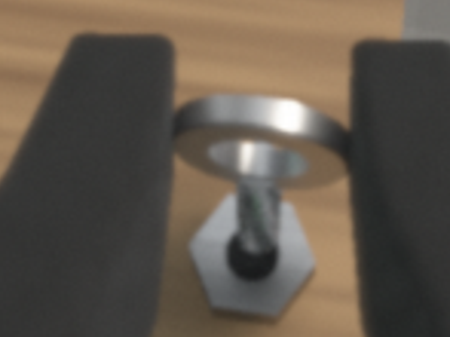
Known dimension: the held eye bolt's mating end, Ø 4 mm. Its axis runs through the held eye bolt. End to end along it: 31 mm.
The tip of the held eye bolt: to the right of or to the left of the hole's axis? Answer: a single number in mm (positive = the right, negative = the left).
0
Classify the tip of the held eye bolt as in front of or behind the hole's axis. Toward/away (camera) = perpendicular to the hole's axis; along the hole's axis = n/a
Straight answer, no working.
Behind
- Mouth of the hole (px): (252, 253)
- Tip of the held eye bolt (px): (257, 232)
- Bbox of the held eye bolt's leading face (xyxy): [235, 210, 279, 254]
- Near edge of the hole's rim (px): (252, 282)
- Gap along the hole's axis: 0 mm
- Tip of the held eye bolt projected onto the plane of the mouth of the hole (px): (257, 232)
